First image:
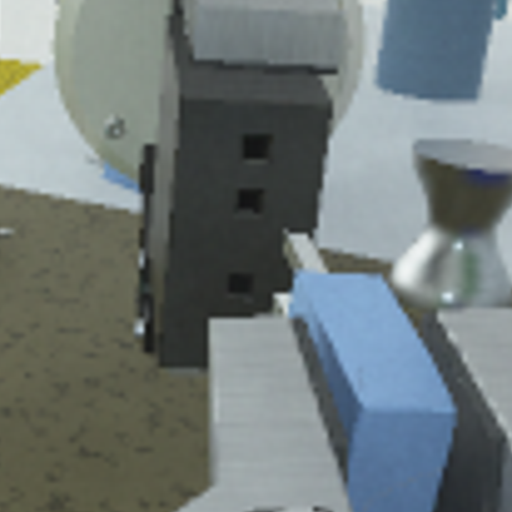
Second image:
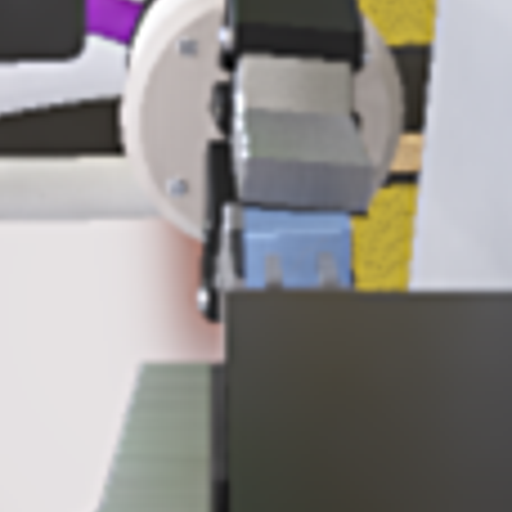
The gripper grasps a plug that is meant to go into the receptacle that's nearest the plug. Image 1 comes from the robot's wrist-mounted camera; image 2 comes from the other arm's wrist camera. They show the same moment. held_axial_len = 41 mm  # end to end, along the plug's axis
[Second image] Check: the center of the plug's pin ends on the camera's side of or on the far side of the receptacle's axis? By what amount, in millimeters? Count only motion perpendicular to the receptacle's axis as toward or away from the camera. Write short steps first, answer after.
The second image: tip at (302, 288), receptacle at (314, 373)
The first image: tip at (289, 272), receptacle at (253, 175)
Let g be the gap along the axis, d the offset away from the second image's camera, and s the offset to the right in the second image
s ≈ 0.6 mm
In the second image it looks 12.2 mm out along the axis: 0.46 g - 0.89 d = 12.2
In the first image it looks 12.1 mm out along the axis: 0.37 g + 0.51 d + 0.78 s = 12.1
Solving: g = 29.4 mm, d = 1.5 mm
Answer: 1.5 mm to the far side
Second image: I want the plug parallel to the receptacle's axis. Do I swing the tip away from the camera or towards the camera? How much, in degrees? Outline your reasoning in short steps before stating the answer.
Tip at (302, 288)
30 mm back along its center line: (295, 238)
If it were straight, that would be at (288, 221)
The difference has a component of 17.9 px away from the camera
At about 5.57 px/mm, that's 17.9 / 5.57 = 3.2 mm
Its tail end leans asin(3.2 / 30) = 6° that way, so its tip points towards the camera
Answer: 6° away
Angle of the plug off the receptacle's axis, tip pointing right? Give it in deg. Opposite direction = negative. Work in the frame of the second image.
-1
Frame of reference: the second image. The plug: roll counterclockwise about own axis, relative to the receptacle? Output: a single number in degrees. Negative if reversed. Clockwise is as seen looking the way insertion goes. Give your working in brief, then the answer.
Across its tip, its midline runs from (266, 289) to (338, 287)
Matched to the receptacle, that would run from (266, 288) to (338, 289)
So it's rolled about 3° clockwise
Answer: -3
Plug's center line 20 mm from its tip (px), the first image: (332, 363)
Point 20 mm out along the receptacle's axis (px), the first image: (269, 232)
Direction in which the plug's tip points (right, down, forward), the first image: [-0.09, -0.47, 0.88]
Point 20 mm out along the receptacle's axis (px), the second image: (301, 306)
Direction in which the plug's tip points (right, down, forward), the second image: [-0.04, 0.30, -0.95]
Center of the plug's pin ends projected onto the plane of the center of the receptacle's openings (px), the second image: (321, 382)
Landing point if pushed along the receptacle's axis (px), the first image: (261, 182)
